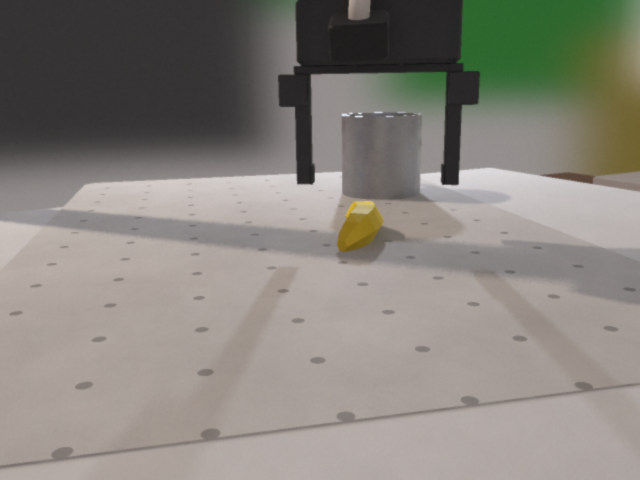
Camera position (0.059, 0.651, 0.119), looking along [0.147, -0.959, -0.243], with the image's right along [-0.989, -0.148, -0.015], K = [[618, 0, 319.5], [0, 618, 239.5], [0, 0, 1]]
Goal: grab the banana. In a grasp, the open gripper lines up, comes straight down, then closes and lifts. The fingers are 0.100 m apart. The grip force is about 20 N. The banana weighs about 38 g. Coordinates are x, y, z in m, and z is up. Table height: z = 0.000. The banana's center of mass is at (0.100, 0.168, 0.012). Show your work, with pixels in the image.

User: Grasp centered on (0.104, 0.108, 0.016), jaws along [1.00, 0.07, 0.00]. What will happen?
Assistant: Open fingertips: (307, 203) and (419, 203)
Their height above the table: 0.016 m
Way in: clear.
Between the pads: nothing. They close 0.010 m to the side of it.
Answer: The fingers miss it, and close on air.
